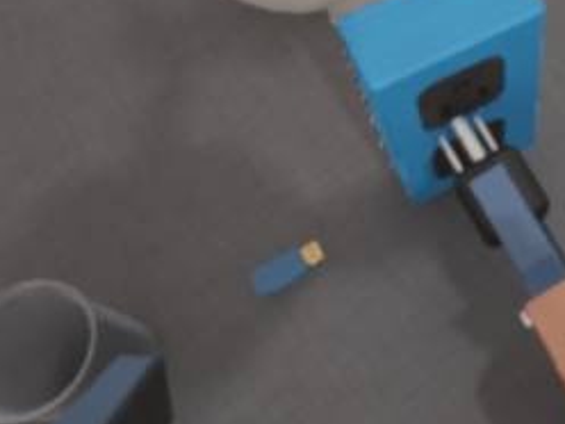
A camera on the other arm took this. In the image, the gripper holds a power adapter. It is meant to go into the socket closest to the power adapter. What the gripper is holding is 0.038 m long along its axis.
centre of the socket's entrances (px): [462, 95]
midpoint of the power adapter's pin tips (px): [457, 124]
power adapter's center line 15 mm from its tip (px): [481, 164]
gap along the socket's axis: 3.0 mm
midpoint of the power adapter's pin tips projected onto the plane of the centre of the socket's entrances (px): [453, 116]

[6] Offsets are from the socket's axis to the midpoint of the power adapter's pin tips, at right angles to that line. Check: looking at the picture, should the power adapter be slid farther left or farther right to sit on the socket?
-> Farther right

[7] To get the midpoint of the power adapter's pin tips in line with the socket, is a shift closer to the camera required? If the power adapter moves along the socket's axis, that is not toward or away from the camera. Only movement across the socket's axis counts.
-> yes

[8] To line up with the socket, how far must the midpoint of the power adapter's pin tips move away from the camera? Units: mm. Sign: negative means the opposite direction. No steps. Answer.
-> -10.0

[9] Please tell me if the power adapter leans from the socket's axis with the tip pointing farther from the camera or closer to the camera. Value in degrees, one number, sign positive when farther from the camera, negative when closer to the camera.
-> -8.8

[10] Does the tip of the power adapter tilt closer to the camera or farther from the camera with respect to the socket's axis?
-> closer
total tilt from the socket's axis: 8.9 degrees
